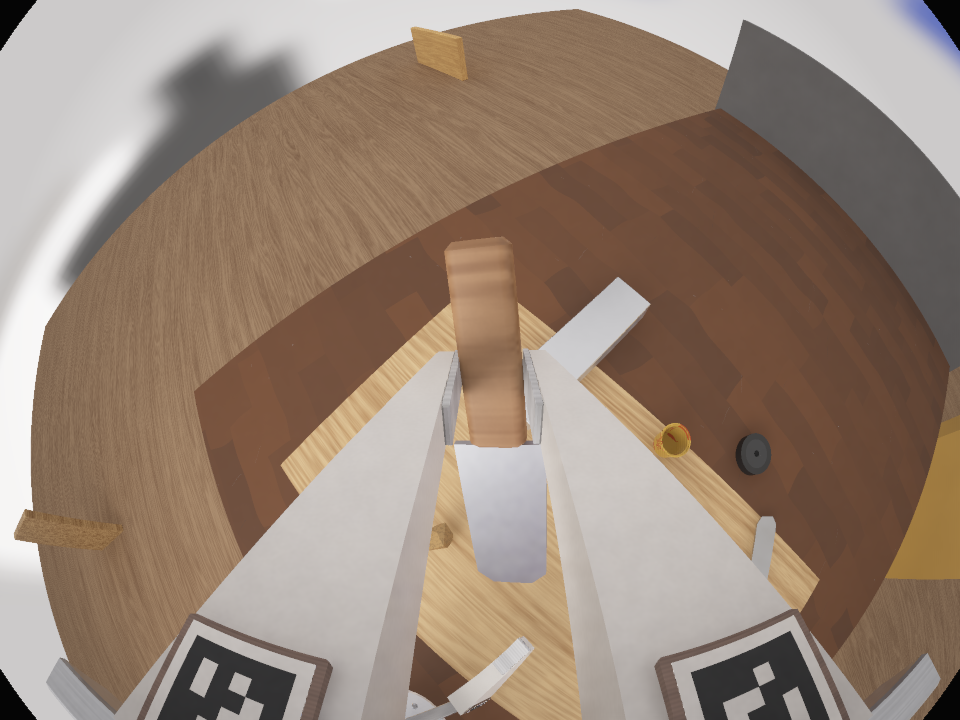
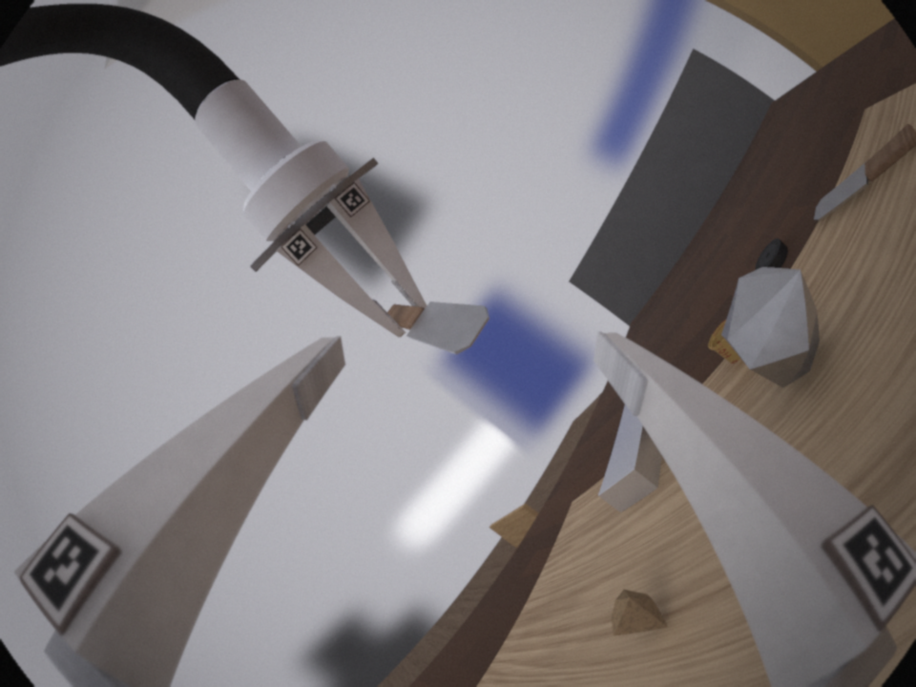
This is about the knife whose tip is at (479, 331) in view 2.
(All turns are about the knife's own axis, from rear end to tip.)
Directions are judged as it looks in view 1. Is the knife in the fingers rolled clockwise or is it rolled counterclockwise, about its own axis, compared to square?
Clockwise
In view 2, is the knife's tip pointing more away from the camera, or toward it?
Toward
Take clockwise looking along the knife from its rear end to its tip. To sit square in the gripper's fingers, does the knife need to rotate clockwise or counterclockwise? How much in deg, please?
9 degrees counterclockwise
